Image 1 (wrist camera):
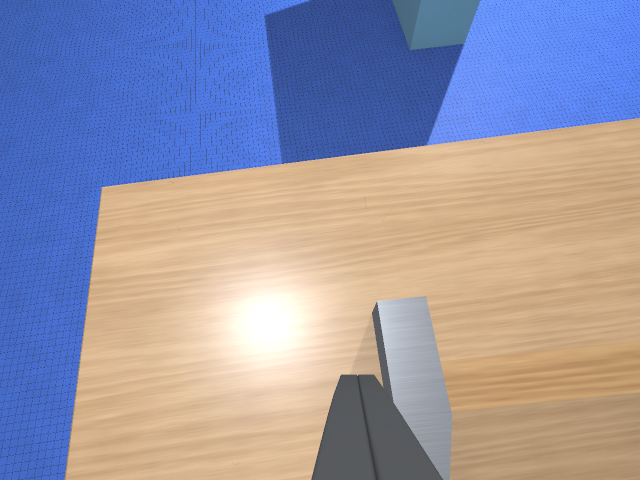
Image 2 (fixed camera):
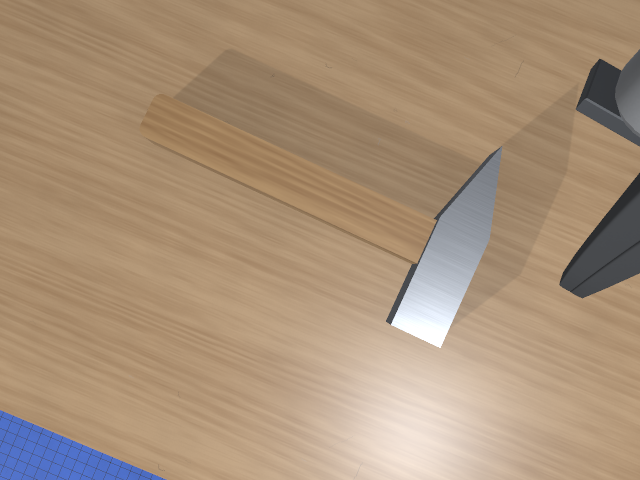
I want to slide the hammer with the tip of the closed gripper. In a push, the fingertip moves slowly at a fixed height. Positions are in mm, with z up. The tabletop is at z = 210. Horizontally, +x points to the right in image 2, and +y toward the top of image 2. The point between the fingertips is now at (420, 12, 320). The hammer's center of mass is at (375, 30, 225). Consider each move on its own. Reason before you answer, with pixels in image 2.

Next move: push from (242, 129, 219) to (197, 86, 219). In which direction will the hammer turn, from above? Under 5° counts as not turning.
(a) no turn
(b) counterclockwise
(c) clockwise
Center of mass: (431, 252)
Path: (202, 84) to (125, 156)
Looking along the push, its line passes 163 mm right of the center of mass.
Pushing on the right turns it counterclockwise.
Answer: b

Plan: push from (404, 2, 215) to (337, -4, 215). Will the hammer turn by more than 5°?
Center of mass: (431, 252)
Path: (480, 300) to (364, 312)
Looking along the push, its line passes 31 mm left of the center of mass.
Pushing on the left turns it clockwise.
Answer: Yes.

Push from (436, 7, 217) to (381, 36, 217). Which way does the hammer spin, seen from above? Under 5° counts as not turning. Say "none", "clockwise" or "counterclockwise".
Center of mass: (431, 252)
Path: (535, 292) to (439, 243)
Looking along the push, its line passes 8 mm right of the center of mass.
Pushing on the right turns it counterclockwise.
Answer: counterclockwise

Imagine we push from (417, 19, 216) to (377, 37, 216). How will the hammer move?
Center of mass: (431, 252)
Path: (502, 272) to (433, 241)
Looking along the push, its line passes 7 mm right of the center of mass.
Pushing on the right turns it counterclockwise.
Answer: It slides, and turns counterclockwise by about 25° (seen from above).

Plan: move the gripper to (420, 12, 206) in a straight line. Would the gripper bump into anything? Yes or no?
Path of the gripper's tip: (571, 286) to (502, 283)
Height above the table: 110 mm to -4 mm
After 109 mm, a finger hits the table at (507, 280).
Answer: Yes
